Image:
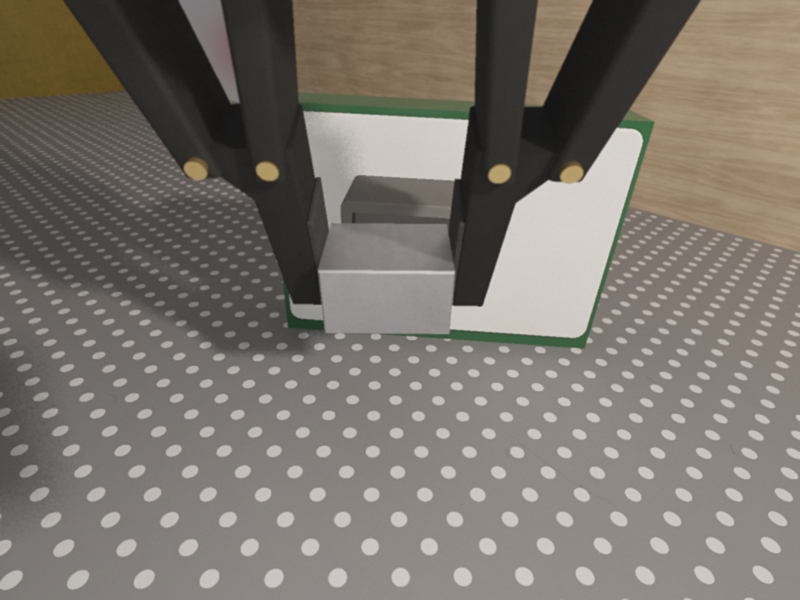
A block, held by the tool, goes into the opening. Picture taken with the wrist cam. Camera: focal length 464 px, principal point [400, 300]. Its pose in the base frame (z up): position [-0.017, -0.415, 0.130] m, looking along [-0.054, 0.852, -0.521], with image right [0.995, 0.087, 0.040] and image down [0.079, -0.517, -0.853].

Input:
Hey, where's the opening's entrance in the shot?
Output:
[406, 248]
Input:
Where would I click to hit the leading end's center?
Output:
[389, 252]
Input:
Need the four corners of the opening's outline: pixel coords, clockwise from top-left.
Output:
[351, 212], [465, 219], [458, 281], [352, 274]
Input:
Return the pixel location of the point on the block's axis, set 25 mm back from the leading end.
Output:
[387, 297]
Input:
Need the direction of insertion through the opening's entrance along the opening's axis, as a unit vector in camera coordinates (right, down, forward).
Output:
[0.07, -0.52, 0.85]
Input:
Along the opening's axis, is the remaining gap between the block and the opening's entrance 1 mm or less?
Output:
No
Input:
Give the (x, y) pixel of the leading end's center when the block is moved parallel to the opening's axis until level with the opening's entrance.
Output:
[392, 236]
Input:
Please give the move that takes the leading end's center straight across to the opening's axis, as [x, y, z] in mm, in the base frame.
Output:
[5.2, 0.1, -3.9]
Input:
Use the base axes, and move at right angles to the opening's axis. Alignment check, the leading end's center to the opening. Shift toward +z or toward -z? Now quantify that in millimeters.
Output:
-z, 3.9 mm
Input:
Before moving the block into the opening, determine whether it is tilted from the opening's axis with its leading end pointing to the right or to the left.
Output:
Left
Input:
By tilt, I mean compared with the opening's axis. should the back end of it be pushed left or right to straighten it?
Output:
left
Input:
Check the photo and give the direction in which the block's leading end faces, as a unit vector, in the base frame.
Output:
[-0.09, 0.99, 0.06]
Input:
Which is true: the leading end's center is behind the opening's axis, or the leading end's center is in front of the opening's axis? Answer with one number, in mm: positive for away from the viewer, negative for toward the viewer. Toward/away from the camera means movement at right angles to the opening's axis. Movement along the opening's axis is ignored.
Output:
-3.3
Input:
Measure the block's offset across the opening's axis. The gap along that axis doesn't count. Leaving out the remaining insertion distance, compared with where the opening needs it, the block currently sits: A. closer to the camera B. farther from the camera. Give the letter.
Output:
A
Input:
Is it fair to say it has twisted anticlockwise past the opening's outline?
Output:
Yes
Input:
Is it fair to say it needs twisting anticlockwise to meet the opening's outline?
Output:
No
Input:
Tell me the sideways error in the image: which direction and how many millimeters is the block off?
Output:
Left, 5.5 mm
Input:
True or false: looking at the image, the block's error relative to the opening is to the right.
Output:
False
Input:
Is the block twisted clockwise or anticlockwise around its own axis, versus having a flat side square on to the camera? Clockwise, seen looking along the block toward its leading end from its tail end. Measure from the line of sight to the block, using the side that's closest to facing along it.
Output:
Anticlockwise
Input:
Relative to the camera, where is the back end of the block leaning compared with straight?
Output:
Away from the camera
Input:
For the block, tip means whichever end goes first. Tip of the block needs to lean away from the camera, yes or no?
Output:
Yes
